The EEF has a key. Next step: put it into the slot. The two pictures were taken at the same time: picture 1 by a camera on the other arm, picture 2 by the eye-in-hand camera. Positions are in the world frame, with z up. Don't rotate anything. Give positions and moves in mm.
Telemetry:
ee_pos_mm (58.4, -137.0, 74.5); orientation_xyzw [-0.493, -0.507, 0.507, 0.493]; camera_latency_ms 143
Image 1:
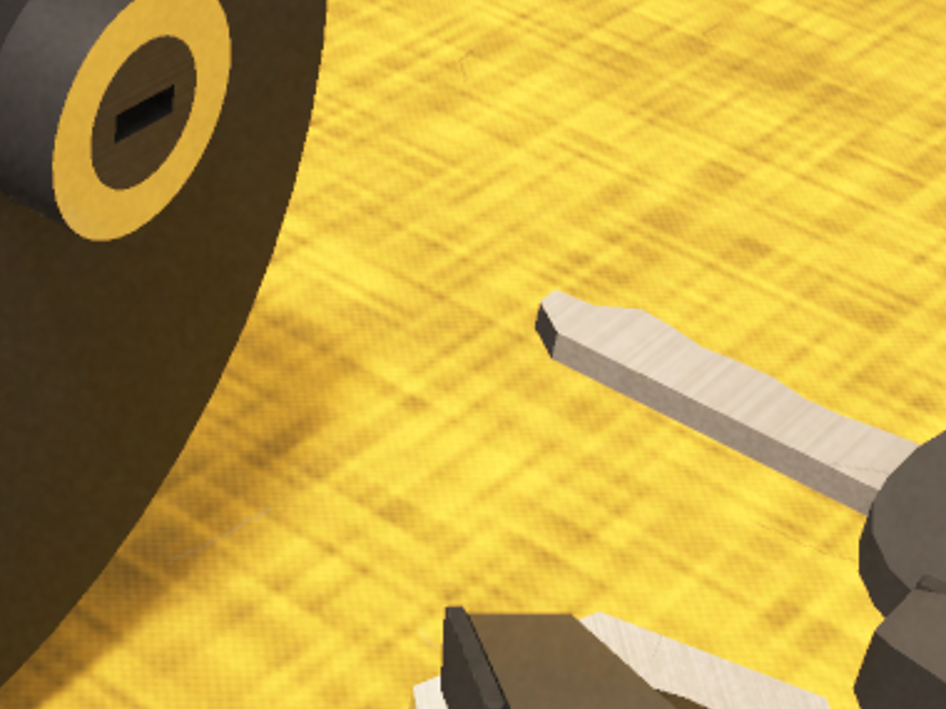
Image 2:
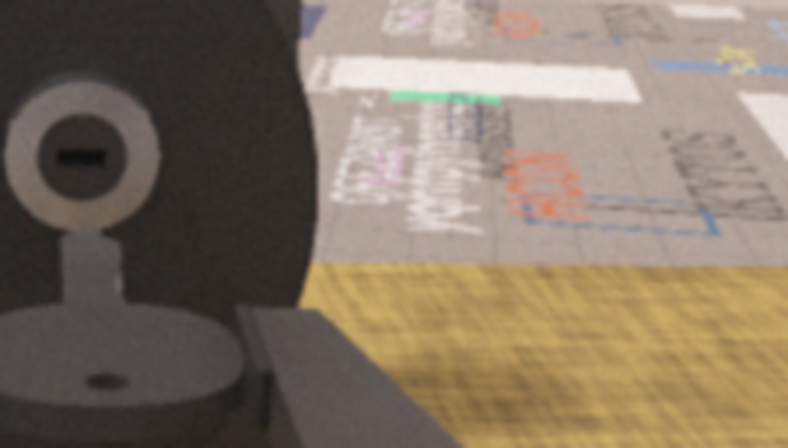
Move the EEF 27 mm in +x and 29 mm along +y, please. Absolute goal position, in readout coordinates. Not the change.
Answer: (85.4, -108.0, 74.5)

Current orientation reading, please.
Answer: [-0.493, -0.507, 0.507, 0.493]
